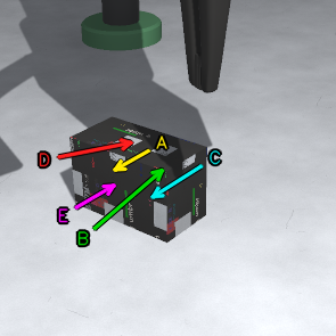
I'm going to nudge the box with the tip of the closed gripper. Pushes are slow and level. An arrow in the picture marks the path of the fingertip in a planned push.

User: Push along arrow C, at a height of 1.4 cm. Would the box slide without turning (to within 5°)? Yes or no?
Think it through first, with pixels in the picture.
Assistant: The push goes from [201, 166] to [153, 196].
In the picture, it goes mostly left.
The center of mass is at [138, 176]. Projected to the push's height, it's at [138, 191].
The push's line passes below the center of mass.
Pushing left, below the center of mass, turns it clockwise.
Answer: No
